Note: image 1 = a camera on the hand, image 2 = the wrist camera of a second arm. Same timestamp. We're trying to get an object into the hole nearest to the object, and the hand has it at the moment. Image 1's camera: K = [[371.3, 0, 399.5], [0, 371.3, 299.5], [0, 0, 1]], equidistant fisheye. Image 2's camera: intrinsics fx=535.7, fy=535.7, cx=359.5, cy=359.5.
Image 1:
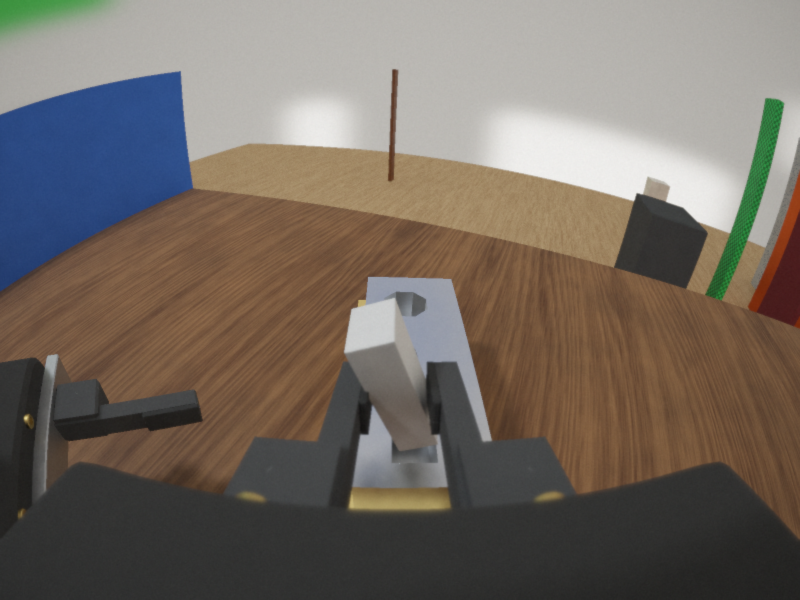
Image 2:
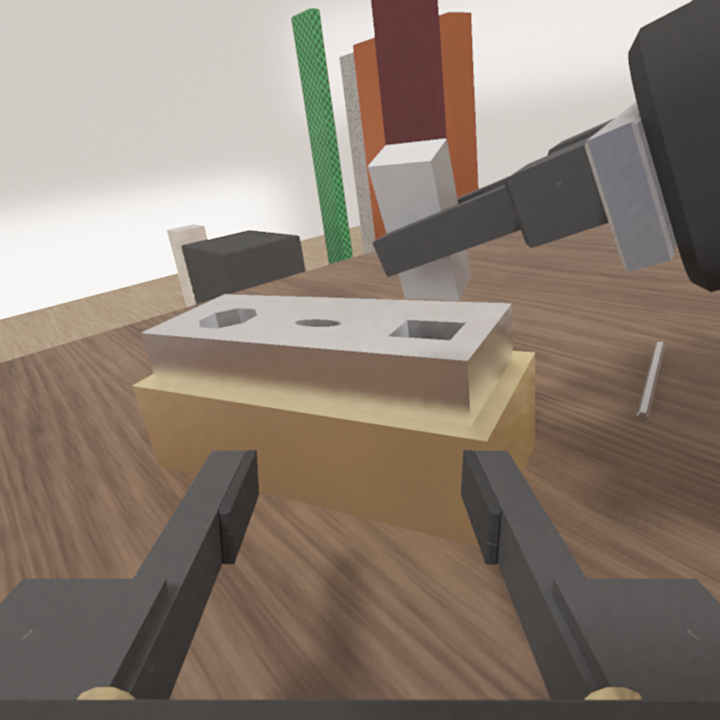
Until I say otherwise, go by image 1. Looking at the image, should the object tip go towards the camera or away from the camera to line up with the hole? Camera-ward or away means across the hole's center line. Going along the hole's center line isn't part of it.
Away
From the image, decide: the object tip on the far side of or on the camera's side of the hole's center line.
Camera's side
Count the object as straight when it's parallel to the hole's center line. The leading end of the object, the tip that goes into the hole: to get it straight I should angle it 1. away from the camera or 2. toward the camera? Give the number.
2
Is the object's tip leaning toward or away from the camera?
It's leaning away from the camera.
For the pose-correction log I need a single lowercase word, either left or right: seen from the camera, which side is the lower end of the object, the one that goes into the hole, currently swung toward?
right
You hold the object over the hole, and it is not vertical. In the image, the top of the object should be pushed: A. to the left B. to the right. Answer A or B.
B
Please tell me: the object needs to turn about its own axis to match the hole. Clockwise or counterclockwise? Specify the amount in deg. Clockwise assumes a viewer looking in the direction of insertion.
1.2° counterclockwise
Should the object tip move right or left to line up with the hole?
Left
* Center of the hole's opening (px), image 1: (413, 438)
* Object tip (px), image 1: (417, 425)
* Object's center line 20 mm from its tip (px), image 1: (396, 380)
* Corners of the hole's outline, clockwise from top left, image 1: (391, 415), (433, 415), (438, 462), (391, 463)
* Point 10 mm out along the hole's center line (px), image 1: (415, 419)
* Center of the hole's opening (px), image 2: (427, 329)
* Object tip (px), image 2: (438, 287)
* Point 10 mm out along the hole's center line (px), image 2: (424, 296)
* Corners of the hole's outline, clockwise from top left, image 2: (387, 336), (407, 319), (466, 322), (450, 340)
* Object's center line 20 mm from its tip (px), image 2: (423, 224)
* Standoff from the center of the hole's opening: 12.7 mm
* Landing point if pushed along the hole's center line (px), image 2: (441, 330)
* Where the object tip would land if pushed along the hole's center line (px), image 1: (414, 449)
